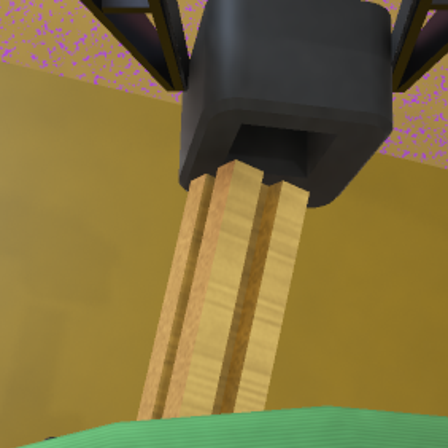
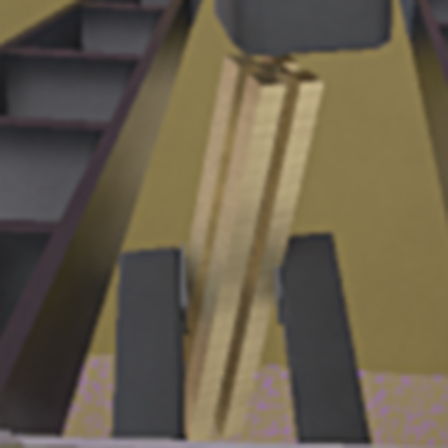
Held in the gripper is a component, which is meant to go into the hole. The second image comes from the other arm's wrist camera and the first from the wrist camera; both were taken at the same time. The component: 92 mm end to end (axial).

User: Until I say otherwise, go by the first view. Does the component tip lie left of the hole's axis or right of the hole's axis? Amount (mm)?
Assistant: Left, 4.7 mm

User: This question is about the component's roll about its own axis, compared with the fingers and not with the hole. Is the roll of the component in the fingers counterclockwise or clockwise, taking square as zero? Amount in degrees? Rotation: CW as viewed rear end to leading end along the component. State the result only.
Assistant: Clockwise, 26°

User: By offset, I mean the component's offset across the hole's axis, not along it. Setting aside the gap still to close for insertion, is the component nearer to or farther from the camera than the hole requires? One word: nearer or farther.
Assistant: nearer

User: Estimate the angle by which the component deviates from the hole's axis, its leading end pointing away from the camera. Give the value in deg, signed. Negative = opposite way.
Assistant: -3

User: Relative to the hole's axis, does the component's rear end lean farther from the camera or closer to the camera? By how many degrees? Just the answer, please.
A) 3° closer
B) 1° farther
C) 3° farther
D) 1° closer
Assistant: C

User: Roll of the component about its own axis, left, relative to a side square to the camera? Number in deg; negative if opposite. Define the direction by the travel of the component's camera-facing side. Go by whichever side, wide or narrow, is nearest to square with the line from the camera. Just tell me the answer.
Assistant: -29

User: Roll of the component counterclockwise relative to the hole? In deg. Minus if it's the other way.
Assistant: -20

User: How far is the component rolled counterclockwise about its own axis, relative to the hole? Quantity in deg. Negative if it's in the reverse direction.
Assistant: -20

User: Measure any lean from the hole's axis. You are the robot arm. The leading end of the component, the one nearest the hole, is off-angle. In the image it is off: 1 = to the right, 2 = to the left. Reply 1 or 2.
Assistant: 1
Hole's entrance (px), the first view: (276, 152)
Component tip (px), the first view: (248, 186)
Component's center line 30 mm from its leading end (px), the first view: (211, 355)
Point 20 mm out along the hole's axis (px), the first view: (274, 261)
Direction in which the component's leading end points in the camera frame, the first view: [0.22, -0.97, 0.11]
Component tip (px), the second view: (274, 68)
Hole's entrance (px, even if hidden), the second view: (297, 35)
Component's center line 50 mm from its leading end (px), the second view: (231, 271)
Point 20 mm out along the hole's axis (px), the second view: (295, 126)
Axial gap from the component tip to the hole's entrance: 6.8 mm
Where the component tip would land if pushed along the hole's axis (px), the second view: (274, 36)
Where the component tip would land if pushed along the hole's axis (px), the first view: (249, 150)
